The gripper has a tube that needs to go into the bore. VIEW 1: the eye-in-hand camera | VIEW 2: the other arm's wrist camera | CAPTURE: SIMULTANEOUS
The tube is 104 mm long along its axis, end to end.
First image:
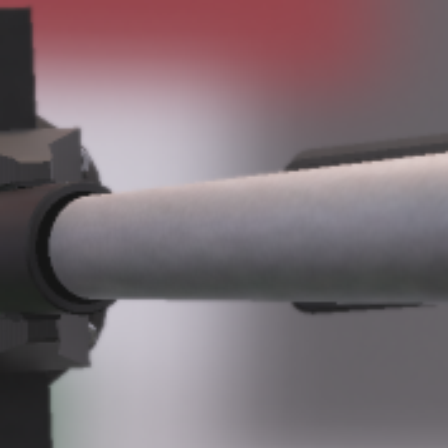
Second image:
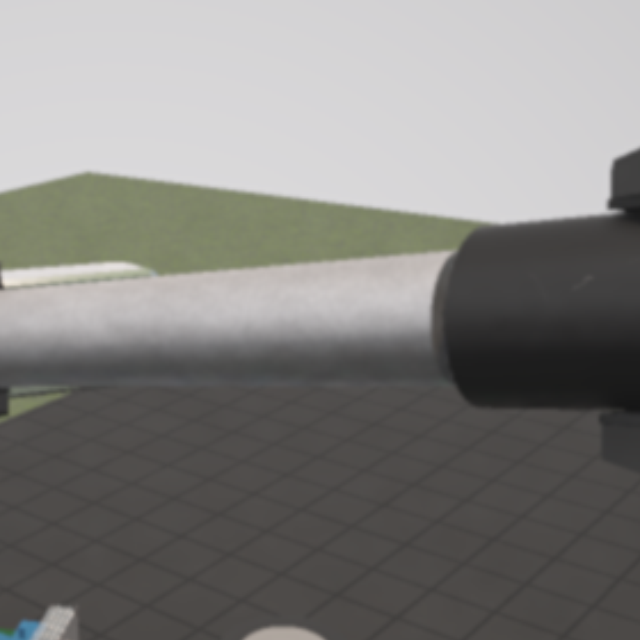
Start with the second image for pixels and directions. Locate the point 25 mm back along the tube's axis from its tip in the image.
(269, 327)

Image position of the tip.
(461, 318)

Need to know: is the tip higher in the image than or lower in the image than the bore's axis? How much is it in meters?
0.0000 m

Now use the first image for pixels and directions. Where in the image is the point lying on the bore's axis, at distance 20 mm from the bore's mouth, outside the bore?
(167, 243)

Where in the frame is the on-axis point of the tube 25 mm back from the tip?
(202, 241)

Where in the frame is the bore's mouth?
(84, 248)

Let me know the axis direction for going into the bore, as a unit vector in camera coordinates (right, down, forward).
[-0.48, -0.11, 0.87]

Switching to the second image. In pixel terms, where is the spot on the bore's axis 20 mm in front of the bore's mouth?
(321, 324)

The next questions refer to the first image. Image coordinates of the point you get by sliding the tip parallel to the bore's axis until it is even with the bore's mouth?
(84, 248)

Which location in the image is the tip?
(93, 247)

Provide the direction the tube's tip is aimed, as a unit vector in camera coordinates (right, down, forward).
[-0.48, -0.11, 0.87]

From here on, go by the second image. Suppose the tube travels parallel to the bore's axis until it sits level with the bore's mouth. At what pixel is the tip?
(482, 318)

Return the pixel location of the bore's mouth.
(482, 318)

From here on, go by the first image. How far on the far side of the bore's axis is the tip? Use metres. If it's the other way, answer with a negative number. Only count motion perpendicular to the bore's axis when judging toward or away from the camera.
0.0000
